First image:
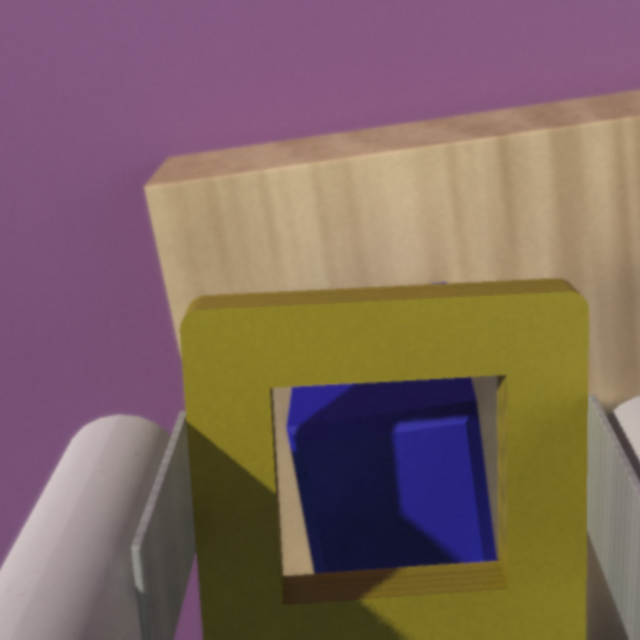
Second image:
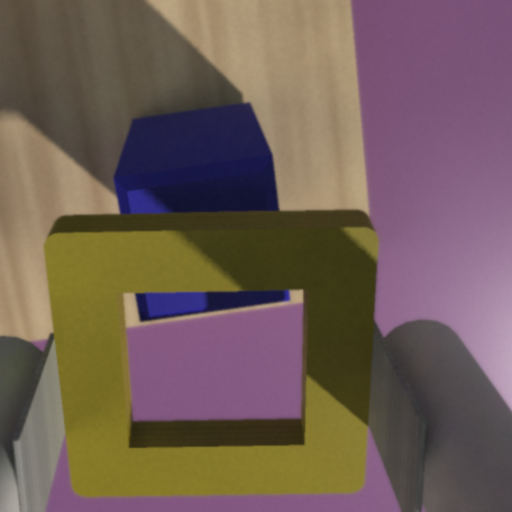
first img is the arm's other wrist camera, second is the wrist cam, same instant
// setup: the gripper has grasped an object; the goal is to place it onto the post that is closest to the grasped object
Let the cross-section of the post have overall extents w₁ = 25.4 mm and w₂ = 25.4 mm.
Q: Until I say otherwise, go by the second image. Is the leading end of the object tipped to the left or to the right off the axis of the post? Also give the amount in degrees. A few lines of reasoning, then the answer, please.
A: Leading end at (214, 347)
10 mm back along its center line: (214, 387)
If it were straight, that would be at (217, 382)
The difference has a component of 3.4 px to the left
At about 7.2 px/mm, that's 3.4 / 7.2 = 0.5 mm
Its tail end leans asin(0.5 / 10) = 3° that way, so its leading end points to the right
=> Right, 3°
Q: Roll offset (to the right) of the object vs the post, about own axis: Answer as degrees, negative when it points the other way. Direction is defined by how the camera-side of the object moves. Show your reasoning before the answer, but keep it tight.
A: Across its leading end, its midline runs from (66, 350) to (363, 345)
Matched to the post, that would run from (68, 364) to (363, 330)
So it's rolled about 6° to the right
=> 6
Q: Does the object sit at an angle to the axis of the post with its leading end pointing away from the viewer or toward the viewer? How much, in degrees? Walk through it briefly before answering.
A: If it were straight, the object would be seen about 28° from end-on
It's seen about 33° from end-on
Its tail end leans 33 - 28 = 5° away from the viewer, so its leading end points toward the viewer
=> Toward, 5°
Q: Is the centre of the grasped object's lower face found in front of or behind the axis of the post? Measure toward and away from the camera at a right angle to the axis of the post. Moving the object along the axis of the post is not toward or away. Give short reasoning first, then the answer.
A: The second image: leading end at (214, 347), post at (204, 245)
The first image: leading end at (388, 467), post at (395, 505)
Let g be the gap along the axis, d the offset away from the second image's camera, and s the offset to the right in the second image
s ≈ 0.5 mm
In the second image it looks 15.5 mm out along the axis: 0.35 g + 0.94 d - 0.01 s = 15.5
In the first image it looks -4.4 mm out along the axis: 0.53 g - 0.85 d = -4.4
Solving: g = 11.4 mm, d = 12.3 mm
=> Behind
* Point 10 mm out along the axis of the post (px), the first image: (398, 550)
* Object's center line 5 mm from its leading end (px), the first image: (391, 486)
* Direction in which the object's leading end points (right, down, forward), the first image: [-0.08, -0.20, 0.98]
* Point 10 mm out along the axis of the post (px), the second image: (206, 269)
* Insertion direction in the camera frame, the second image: [-0.04, -0.28, 0.96]
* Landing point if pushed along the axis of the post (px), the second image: (212, 315)
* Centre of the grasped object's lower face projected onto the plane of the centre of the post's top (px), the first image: (385, 423)
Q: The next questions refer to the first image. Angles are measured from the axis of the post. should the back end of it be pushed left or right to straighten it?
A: left
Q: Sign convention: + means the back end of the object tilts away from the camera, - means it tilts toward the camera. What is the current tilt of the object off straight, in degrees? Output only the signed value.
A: -5
